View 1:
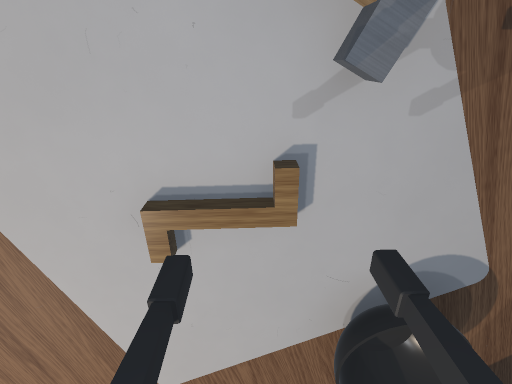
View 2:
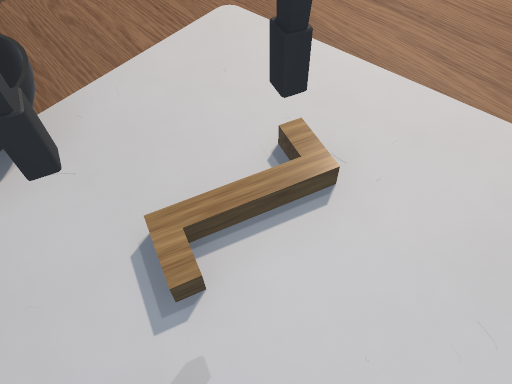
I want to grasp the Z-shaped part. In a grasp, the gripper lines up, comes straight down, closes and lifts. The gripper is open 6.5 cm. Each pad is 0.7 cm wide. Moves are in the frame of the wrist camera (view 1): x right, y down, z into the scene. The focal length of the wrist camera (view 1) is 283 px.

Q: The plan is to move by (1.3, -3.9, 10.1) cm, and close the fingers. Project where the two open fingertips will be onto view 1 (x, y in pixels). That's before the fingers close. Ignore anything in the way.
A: (241, 175) and (331, 173)

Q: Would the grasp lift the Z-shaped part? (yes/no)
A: yes
